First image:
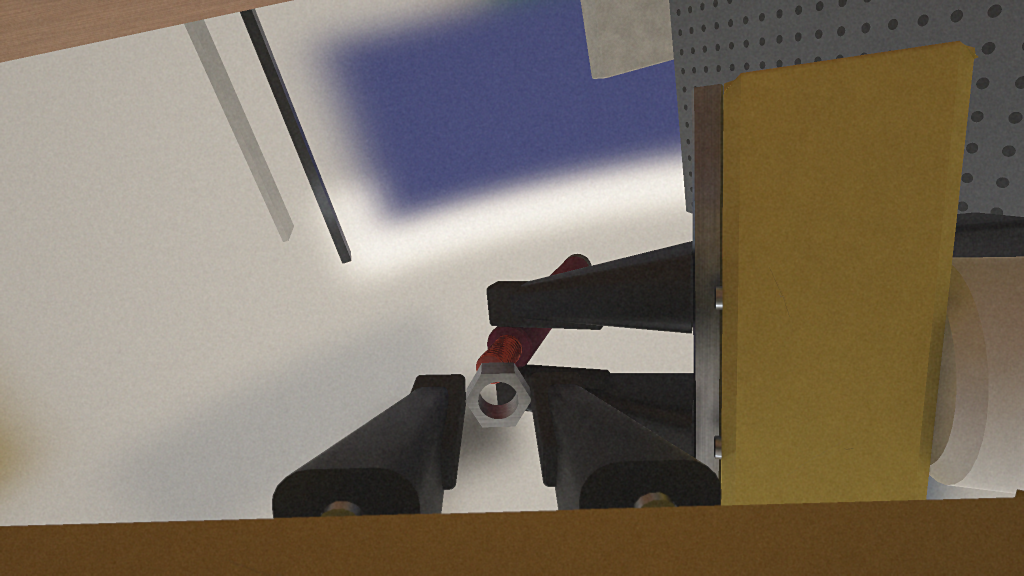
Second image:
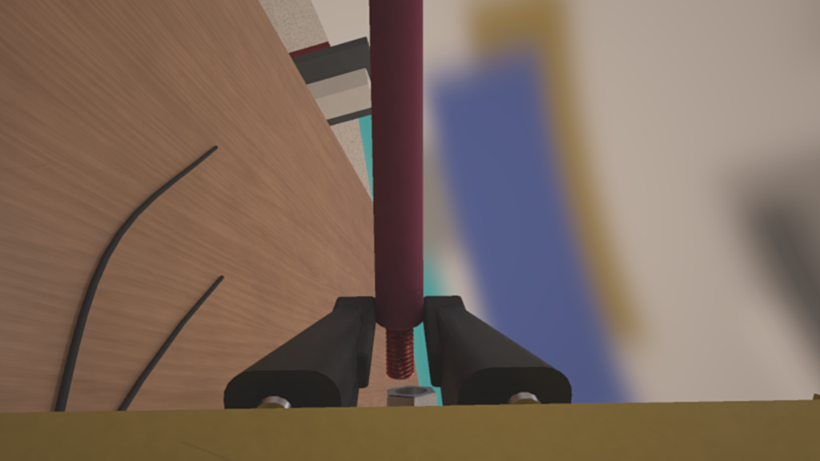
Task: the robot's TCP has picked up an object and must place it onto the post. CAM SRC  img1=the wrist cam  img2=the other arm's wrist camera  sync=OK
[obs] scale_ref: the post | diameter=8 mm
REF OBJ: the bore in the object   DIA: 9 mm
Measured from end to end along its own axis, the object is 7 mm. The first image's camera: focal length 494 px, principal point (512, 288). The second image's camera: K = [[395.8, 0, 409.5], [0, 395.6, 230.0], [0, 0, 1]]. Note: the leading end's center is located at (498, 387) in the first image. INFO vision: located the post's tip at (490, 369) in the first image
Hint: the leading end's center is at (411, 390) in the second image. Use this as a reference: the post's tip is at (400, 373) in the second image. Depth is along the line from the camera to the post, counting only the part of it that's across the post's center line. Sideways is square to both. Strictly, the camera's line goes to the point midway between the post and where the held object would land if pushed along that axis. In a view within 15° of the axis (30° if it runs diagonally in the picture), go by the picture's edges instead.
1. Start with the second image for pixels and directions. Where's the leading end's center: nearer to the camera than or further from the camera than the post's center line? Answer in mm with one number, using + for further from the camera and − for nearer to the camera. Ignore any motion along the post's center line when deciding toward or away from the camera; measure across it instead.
-2.9
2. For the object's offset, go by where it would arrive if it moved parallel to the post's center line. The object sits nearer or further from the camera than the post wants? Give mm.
Nearer, 2.9 mm.
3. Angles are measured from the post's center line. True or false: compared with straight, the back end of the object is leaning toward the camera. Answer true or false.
true
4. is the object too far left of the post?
no
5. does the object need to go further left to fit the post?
yes
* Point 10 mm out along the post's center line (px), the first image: (475, 387)
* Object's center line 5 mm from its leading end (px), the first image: (498, 397)
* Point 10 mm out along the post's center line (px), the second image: (400, 406)
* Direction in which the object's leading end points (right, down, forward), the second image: [-0.03, -0.98, 0.18]
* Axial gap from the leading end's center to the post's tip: 3.6 mm
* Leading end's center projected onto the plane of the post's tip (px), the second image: (411, 378)
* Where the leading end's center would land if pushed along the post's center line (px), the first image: (502, 381)
